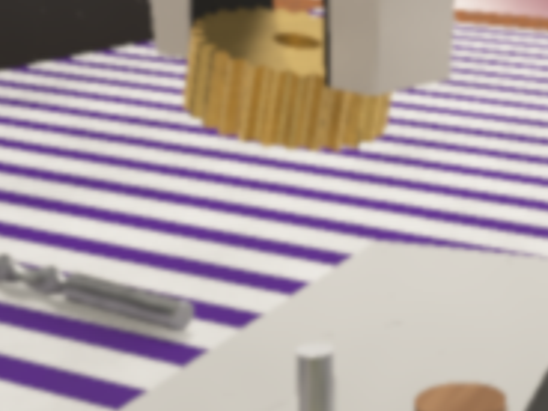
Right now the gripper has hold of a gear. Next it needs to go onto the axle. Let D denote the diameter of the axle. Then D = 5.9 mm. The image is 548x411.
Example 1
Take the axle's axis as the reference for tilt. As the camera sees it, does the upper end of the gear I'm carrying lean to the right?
Yes
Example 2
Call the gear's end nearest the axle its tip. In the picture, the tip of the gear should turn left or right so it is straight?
right
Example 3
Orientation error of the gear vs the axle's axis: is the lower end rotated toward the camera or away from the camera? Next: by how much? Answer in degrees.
away, 9°
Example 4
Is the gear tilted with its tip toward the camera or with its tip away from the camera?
It's tilted 9° with its tip away from the camera.
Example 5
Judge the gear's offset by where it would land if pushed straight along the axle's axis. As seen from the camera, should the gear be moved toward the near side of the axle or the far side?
far
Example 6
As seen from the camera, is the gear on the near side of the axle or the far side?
near
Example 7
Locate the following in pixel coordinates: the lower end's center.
(286, 112)
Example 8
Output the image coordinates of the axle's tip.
(314, 349)
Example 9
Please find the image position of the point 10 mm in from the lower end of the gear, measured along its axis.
(295, 50)
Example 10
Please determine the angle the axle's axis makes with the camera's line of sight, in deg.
69°
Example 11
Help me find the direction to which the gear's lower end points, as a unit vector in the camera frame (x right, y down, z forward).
[-0.21, 0.93, 0.29]
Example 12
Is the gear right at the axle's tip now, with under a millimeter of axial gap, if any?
no
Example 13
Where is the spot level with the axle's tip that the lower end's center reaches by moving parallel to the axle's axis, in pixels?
(293, 358)
